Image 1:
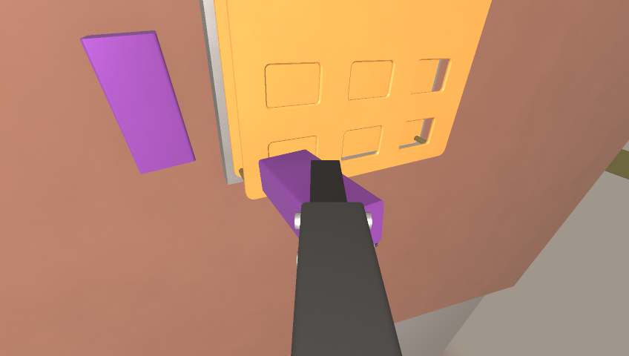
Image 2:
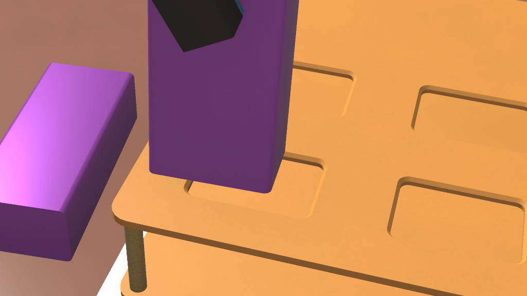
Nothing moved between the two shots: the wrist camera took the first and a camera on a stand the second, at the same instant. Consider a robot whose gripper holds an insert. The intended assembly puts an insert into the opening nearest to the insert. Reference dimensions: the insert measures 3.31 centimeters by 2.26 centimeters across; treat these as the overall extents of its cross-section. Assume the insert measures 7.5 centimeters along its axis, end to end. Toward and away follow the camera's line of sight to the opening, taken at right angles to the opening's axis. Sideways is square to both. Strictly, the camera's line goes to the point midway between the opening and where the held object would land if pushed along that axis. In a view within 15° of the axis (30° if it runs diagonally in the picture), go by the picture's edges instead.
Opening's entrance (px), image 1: (294, 156)
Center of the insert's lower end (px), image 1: (285, 170)
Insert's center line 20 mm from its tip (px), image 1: (298, 182)
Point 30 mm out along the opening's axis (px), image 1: (314, 177)
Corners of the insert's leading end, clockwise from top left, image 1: (257, 160), (307, 148), (309, 179), (262, 192)
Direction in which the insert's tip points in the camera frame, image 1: [-0.46, -0.37, 0.80]
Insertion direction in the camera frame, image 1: [-0.46, -0.47, 0.75]
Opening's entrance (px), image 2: (256, 176)
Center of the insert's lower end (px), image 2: (218, 159)
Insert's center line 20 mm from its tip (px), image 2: (221, 96)
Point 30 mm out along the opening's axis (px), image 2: (260, 89)
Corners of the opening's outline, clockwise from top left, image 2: (211, 139), (325, 161), (307, 217), (184, 191)
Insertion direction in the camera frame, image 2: [-0.03, 0.76, 0.64]
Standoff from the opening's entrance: 7.6 mm
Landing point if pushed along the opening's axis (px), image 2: (218, 180)
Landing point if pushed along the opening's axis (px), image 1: (280, 165)

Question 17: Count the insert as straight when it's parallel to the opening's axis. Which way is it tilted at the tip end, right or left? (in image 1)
left

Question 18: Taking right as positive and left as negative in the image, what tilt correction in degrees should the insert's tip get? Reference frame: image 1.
3.8°

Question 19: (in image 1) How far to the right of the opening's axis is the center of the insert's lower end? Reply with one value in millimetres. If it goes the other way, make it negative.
-10.6

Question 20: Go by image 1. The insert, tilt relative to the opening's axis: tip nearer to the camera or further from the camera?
Further

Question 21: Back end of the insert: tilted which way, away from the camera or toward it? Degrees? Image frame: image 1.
Toward the camera, 5.0°

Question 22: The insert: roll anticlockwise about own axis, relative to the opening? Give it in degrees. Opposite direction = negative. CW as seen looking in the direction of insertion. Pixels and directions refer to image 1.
2.9

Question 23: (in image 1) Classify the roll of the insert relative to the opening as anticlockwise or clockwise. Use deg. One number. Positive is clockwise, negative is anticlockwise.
-2.9

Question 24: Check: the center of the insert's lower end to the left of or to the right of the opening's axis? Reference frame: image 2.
Left

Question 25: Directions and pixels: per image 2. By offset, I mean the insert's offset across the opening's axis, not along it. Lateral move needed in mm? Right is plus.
10.6 mm

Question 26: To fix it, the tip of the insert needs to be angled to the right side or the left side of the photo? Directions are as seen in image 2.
It needs to be angled to the right side.

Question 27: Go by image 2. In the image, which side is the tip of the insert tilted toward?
Left
